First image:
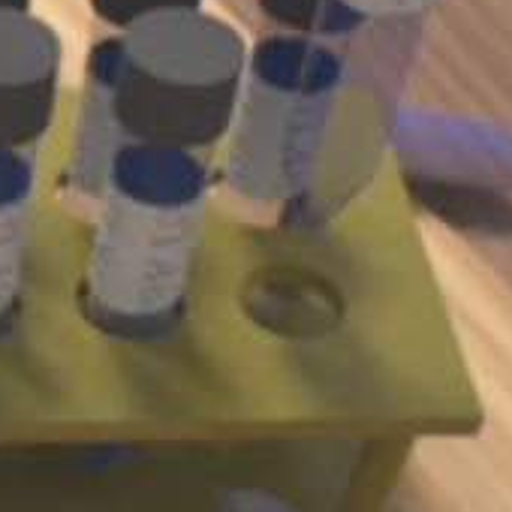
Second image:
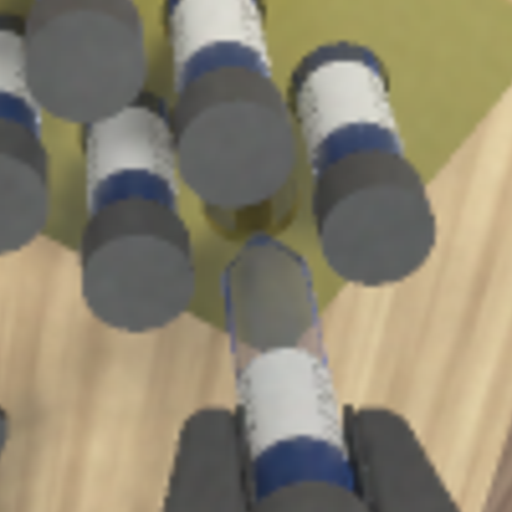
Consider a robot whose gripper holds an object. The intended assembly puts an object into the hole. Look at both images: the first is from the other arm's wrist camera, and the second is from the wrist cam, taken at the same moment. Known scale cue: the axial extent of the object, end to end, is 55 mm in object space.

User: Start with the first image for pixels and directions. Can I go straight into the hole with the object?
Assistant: Yes. It's lined up and straight, so slide it straight in.

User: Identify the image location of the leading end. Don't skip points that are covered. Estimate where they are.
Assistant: [309, 223]

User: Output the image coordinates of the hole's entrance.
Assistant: [291, 300]

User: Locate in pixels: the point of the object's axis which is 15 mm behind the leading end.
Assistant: [347, 97]

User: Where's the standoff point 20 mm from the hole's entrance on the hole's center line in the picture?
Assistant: [339, 142]

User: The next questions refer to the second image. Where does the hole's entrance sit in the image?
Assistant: [250, 202]

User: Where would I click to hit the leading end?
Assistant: [259, 241]

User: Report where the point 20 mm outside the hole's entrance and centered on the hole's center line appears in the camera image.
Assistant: [266, 299]

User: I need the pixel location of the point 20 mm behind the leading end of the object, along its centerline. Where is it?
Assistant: [277, 346]

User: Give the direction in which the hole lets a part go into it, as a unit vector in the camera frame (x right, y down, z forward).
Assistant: [0.00, -0.58, 0.82]

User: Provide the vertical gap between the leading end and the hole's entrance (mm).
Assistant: 9.7

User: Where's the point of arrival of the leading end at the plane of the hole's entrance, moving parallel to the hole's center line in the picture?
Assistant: [252, 197]

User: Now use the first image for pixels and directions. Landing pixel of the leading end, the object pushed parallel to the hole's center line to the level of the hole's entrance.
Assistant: [287, 296]
